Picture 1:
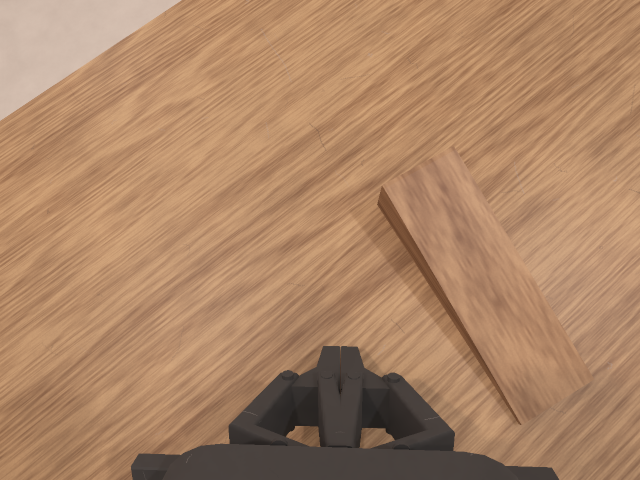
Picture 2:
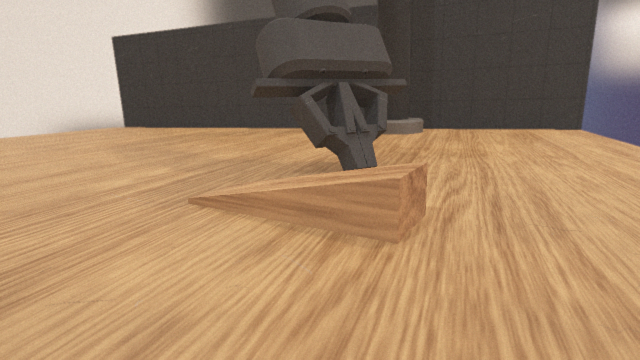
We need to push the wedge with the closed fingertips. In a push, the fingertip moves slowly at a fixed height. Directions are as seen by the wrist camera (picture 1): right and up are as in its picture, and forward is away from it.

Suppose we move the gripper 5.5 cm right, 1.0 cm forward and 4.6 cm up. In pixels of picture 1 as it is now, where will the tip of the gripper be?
(453, 260)

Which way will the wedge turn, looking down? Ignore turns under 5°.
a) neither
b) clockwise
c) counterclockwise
a

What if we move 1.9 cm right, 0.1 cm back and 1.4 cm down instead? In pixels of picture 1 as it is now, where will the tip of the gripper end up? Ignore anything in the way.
(382, 394)

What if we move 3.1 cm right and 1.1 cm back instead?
(413, 371)

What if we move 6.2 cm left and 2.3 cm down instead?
(203, 413)
